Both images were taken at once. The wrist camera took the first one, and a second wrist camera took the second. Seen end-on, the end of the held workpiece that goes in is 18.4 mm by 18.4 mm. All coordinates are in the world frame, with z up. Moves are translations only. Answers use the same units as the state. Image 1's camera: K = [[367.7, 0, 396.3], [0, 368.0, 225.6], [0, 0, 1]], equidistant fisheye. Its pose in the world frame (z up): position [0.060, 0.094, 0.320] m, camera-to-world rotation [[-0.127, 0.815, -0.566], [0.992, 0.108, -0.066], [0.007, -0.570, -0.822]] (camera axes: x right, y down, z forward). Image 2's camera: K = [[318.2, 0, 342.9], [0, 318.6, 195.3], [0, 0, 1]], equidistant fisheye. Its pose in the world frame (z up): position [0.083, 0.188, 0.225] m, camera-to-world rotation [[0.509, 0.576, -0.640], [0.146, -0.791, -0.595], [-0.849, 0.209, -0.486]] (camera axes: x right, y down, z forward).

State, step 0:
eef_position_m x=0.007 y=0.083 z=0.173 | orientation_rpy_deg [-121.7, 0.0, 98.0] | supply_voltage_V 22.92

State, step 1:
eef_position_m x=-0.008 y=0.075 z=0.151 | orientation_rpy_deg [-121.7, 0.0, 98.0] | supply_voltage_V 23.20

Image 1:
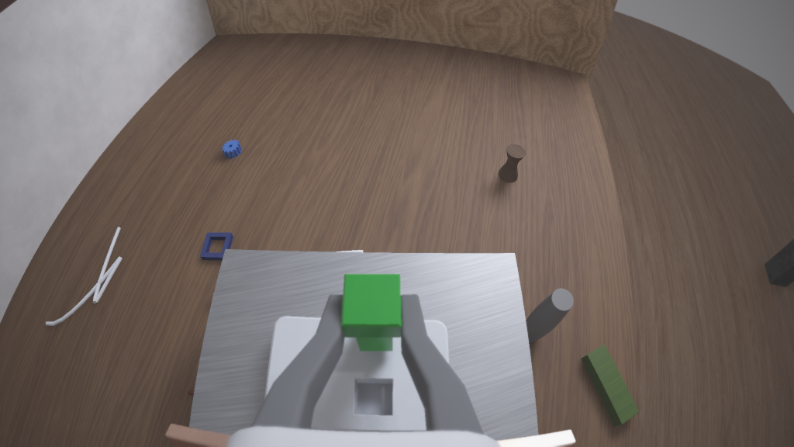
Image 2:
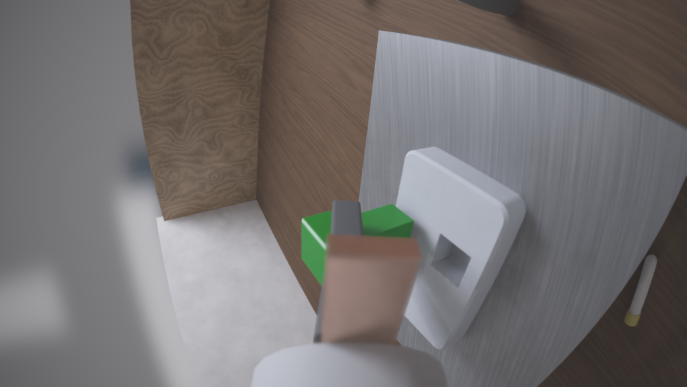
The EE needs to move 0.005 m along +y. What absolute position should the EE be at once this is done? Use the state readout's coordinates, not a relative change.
x=-0.008 y=0.080 z=0.151

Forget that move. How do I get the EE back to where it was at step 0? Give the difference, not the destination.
x=0.015 y=0.008 z=0.022
